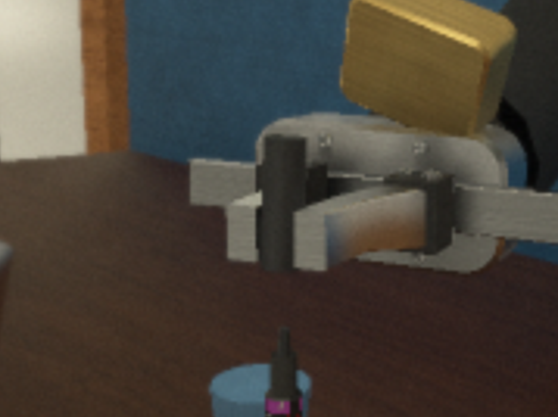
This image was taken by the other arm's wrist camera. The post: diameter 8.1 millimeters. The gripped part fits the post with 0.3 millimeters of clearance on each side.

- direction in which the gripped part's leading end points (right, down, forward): [-0.07, 0.97, 0.21]
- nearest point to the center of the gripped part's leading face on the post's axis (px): (284, 269)
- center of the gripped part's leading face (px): (281, 267)
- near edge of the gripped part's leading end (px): (281, 273)
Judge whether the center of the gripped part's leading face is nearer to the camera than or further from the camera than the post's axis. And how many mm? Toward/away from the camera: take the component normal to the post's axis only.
Can't tell exactly from this view: probably between 5.0 mm nearer and 6.0 mm further. I'd look again from closer, or from another side.
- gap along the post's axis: 16.9 mm
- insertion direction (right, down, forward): [-0.06, 0.97, 0.25]
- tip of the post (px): (284, 328)
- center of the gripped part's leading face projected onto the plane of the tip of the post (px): (280, 326)
